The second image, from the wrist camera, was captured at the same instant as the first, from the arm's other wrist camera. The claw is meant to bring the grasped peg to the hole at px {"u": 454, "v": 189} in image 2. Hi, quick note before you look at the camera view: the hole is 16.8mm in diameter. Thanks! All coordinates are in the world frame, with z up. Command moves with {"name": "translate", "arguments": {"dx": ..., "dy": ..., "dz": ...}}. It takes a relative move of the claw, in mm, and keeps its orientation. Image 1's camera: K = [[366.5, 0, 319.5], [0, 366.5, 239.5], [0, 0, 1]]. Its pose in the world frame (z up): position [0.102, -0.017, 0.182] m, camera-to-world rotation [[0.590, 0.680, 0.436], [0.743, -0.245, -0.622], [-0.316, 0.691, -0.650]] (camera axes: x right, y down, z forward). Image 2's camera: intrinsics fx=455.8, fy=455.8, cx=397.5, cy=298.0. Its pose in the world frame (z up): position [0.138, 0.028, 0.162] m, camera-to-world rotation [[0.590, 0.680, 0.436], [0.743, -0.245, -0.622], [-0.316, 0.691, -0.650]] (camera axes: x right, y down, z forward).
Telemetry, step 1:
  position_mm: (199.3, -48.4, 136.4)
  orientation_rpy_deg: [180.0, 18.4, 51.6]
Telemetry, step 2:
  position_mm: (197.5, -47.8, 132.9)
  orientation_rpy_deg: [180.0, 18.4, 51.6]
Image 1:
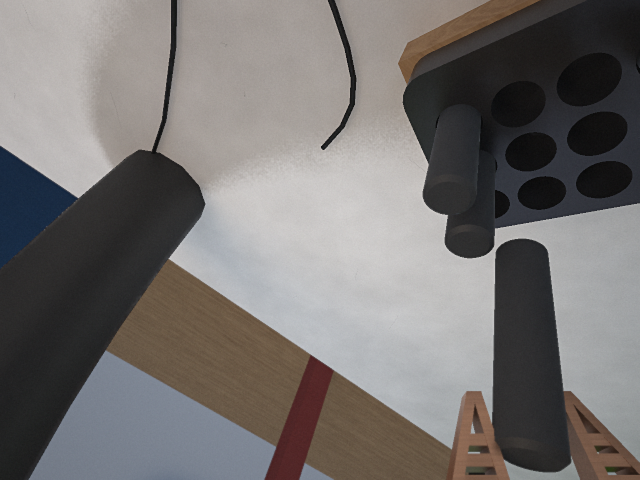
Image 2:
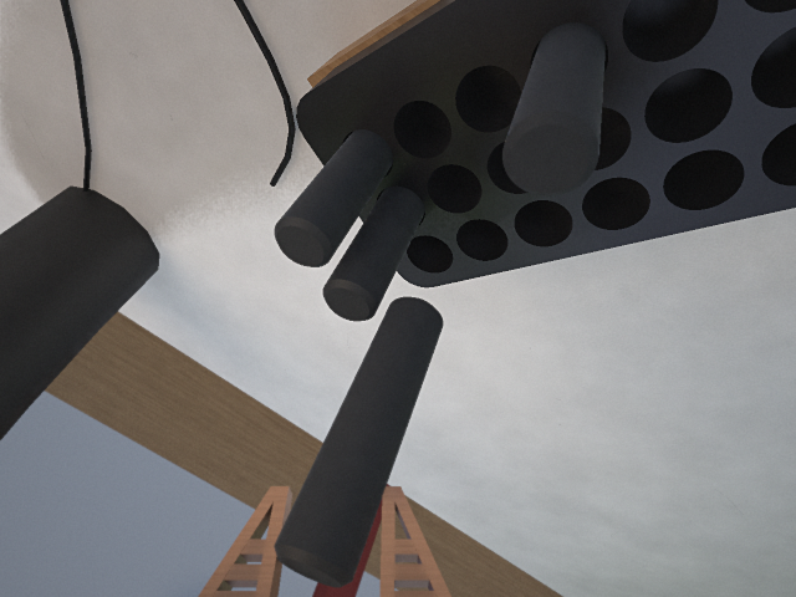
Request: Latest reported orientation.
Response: [180.0, 18.4, 51.6]

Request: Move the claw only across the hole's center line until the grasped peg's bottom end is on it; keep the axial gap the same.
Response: {"name": "translate", "arguments": {"dx": -11.4, "dy": 8.4, "dz": 0.0}}
